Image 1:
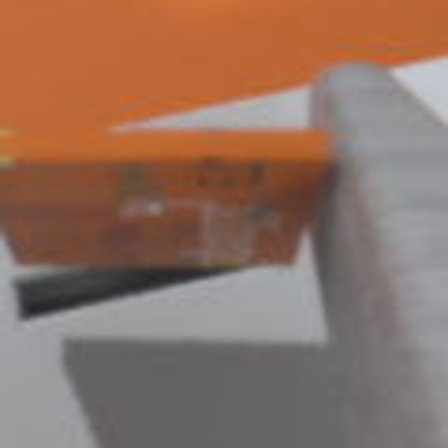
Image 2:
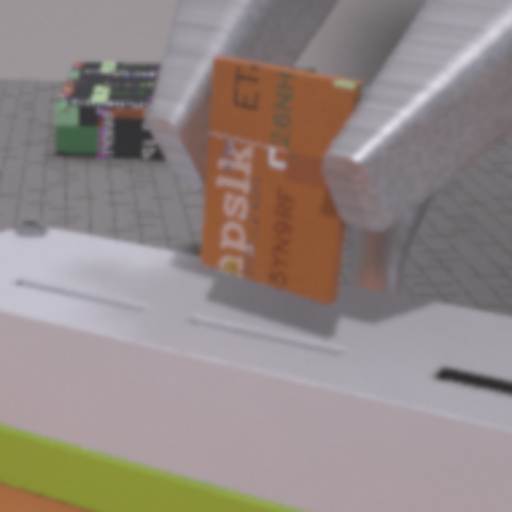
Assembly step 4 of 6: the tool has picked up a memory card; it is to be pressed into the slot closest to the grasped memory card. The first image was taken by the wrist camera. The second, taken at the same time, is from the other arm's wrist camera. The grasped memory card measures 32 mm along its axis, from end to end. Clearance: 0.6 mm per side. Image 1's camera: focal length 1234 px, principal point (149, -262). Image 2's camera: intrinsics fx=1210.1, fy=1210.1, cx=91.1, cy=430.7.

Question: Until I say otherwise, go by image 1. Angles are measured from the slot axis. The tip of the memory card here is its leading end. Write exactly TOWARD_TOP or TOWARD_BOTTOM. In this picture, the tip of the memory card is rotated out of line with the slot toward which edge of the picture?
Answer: TOWARD_BOTTOM
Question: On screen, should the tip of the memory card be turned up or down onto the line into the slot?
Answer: up
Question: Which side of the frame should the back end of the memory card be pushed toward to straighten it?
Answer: Right
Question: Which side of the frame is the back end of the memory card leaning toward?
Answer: Left
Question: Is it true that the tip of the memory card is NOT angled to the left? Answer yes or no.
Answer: yes
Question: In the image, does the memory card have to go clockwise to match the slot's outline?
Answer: No.
